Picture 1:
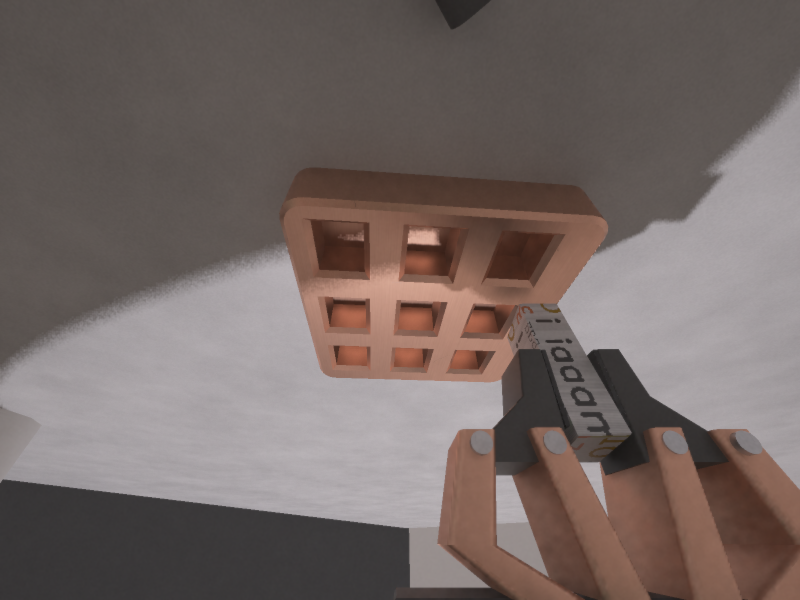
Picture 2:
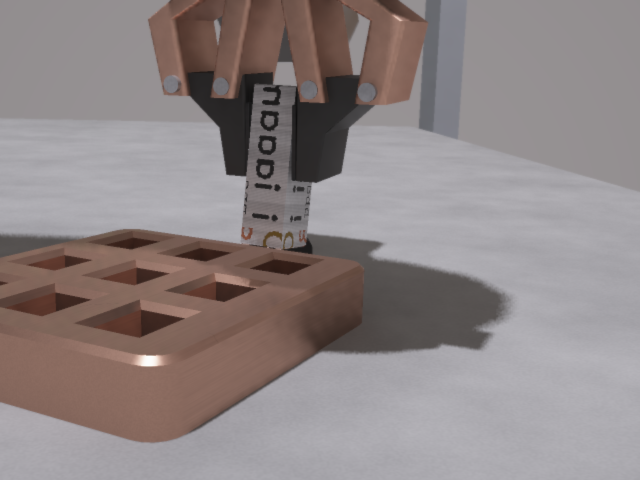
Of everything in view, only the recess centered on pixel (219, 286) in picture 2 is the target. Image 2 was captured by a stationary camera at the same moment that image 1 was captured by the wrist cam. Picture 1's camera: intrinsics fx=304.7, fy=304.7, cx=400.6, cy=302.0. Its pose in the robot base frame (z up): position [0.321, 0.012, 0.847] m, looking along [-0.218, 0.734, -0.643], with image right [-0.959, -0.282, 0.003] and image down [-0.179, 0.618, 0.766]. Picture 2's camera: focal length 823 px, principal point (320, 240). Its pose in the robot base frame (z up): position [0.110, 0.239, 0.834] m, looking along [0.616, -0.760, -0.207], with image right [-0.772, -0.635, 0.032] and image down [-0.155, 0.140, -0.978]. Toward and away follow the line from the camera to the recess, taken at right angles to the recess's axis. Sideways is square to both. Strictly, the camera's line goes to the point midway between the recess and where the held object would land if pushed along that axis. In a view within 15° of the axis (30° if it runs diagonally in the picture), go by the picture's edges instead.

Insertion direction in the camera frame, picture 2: [-0.03, 0.98, 0.21]
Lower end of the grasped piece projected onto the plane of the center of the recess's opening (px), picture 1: (522, 299)

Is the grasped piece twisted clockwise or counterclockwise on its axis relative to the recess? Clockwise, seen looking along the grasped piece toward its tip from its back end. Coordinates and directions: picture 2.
Counterclockwise
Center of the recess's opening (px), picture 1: (489, 322)

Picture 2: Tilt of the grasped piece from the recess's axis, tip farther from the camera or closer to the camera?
Closer
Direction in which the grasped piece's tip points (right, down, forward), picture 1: [-0.02, -0.68, 0.74]
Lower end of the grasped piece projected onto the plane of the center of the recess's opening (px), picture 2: (273, 278)
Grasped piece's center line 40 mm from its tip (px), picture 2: (287, 95)
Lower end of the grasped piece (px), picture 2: (273, 245)
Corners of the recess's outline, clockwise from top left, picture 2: (173, 290), (216, 274), (262, 282), (222, 299)
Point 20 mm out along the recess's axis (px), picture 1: (500, 369)
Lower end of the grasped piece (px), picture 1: (530, 320)

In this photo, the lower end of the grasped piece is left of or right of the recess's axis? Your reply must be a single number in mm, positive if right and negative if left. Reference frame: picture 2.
14.4

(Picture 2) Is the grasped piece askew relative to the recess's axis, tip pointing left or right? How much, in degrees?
Left, 4°
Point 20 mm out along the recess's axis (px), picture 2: (219, 210)
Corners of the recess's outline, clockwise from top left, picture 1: (477, 306), (516, 308), (499, 337), (464, 335)

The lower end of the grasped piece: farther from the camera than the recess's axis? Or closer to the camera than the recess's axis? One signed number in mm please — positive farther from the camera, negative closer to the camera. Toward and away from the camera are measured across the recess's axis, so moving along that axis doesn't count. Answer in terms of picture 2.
8.4

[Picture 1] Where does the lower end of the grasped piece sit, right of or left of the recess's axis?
Right
